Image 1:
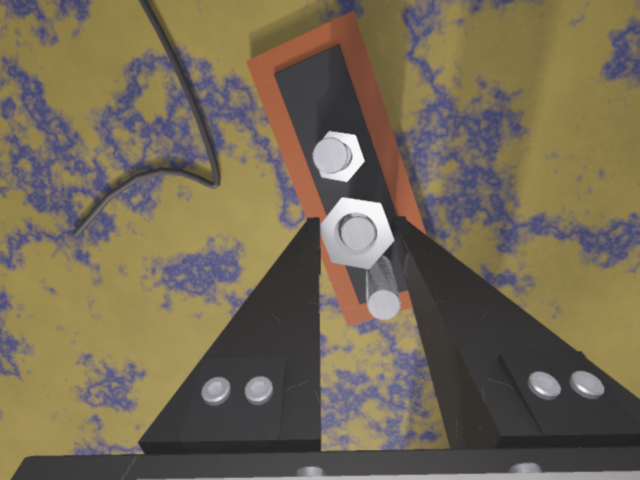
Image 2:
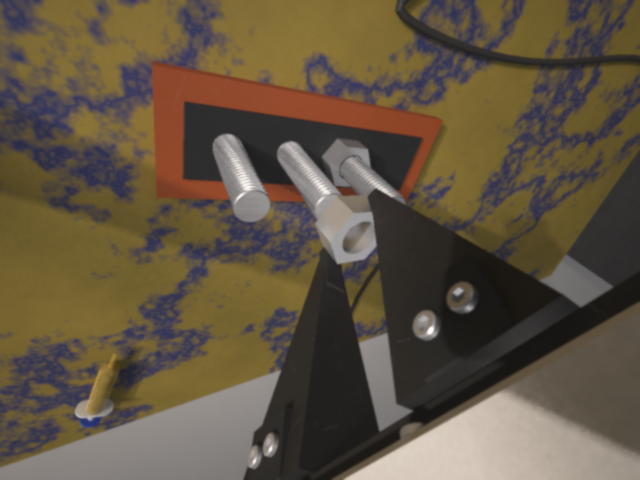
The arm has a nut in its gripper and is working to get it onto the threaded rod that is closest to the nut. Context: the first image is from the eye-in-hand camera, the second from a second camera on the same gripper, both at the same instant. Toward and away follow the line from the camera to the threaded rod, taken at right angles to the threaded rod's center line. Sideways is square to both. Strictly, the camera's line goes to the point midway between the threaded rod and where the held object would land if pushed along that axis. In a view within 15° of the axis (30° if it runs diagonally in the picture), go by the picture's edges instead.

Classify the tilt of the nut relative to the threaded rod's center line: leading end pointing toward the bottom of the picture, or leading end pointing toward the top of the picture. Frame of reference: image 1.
down

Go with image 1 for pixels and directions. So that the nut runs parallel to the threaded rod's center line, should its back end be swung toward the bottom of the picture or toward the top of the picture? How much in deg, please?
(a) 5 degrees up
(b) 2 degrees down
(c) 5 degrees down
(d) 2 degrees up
c

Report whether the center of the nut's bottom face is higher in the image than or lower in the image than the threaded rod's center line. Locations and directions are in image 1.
higher
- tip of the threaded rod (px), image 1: (357, 233)
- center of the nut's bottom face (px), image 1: (357, 229)
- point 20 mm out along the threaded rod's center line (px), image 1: (357, 243)
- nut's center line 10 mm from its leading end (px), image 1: (356, 232)
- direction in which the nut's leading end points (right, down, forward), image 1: [0.17, -0.14, 0.98]
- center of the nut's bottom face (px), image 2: (343, 220)
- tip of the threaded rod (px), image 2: (330, 208)
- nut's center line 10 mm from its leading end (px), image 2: (355, 233)
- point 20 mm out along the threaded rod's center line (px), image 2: (349, 233)
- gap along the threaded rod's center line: 8.3 mm
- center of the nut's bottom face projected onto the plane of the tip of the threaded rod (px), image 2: (335, 210)
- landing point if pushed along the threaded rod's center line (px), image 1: (358, 226)

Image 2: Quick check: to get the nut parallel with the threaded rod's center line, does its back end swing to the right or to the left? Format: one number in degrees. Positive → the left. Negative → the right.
4

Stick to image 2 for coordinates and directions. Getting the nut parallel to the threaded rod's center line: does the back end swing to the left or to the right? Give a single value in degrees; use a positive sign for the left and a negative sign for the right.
4
